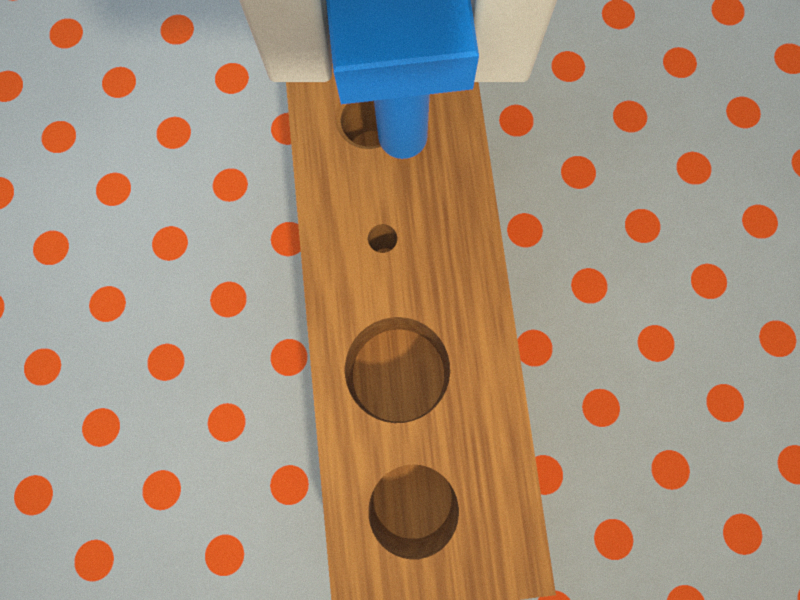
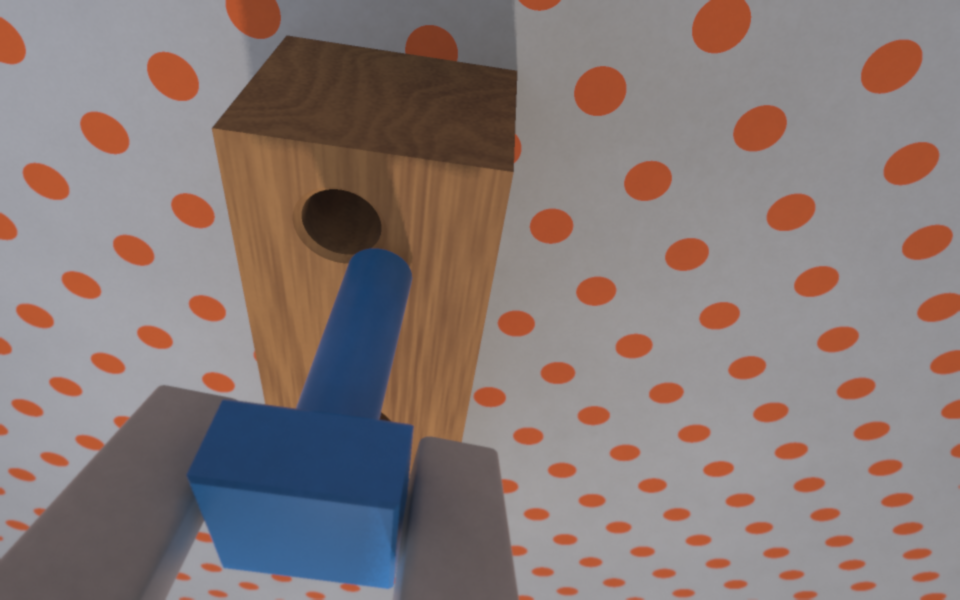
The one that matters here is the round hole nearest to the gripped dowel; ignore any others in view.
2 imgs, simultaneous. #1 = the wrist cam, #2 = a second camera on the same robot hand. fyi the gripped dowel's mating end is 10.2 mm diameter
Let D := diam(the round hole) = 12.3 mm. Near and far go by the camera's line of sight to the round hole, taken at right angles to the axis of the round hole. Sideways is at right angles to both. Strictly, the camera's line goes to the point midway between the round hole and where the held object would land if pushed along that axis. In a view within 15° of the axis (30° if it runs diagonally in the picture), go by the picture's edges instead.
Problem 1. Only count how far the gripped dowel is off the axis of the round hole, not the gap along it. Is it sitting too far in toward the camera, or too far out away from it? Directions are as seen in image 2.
Too far out away from it
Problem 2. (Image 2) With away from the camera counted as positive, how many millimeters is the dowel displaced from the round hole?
4.4 mm
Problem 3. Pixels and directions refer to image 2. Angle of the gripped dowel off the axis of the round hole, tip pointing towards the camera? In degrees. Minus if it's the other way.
0
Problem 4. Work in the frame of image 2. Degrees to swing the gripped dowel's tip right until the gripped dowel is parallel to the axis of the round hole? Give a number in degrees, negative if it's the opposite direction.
-1
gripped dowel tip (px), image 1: [402, 135]
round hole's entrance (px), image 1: [368, 117]
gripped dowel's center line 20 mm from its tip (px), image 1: [401, 84]
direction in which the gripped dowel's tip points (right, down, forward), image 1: [0.01, 0.19, 0.98]
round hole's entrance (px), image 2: [340, 227]
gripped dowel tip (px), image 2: [380, 274]
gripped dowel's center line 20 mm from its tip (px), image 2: [350, 372]
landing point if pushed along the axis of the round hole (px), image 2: [382, 263]
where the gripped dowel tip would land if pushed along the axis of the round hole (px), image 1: [402, 141]
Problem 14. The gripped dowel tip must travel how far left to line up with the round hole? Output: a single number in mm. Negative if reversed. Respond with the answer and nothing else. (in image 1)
6.9
